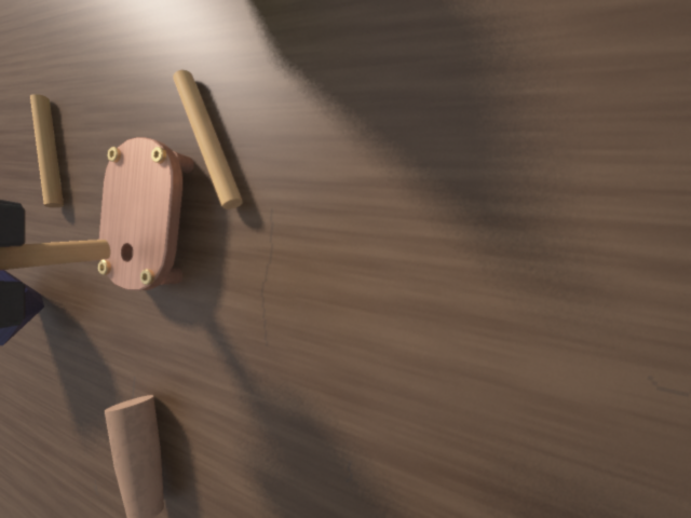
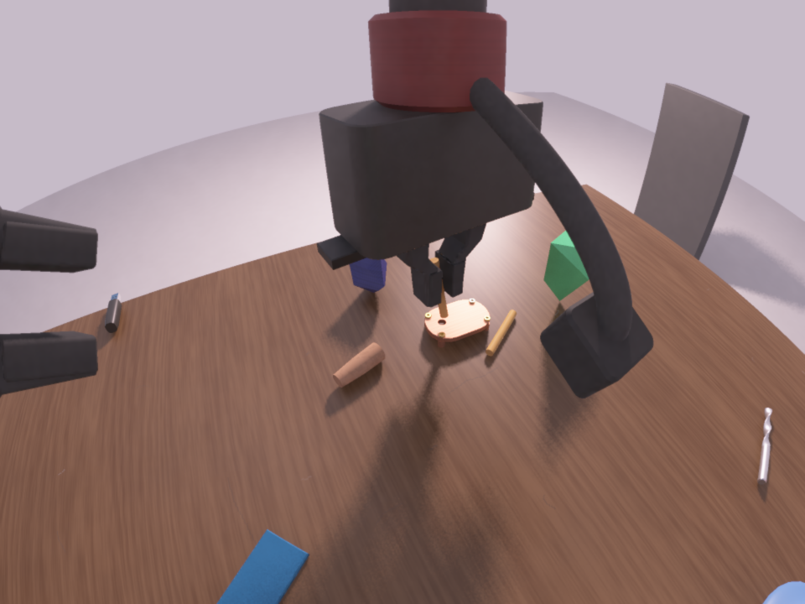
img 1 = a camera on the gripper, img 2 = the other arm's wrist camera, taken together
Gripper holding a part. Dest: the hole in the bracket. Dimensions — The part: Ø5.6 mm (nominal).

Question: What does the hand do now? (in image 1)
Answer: Swing the part's back end 8 deg toward the top of the picture and 7 deg toward the viewer, pivoting on its tip. Shift the part 1 mm toward the bottom of the picture and 1 mm away from the viewer. Then guide it straight in.
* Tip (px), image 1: (105, 249)
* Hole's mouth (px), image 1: (126, 252)
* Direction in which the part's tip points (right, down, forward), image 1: [0.50, -0.13, 0.86]
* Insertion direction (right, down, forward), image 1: [0.38, 0.00, 0.92]
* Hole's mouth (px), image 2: (442, 322)
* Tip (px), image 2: (444, 315)
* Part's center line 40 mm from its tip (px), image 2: (434, 265)
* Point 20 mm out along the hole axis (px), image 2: (443, 299)
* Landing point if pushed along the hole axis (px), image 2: (443, 322)
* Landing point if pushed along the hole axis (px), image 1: (129, 250)

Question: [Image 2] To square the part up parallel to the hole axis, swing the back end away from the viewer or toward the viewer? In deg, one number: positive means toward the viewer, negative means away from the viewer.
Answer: 1
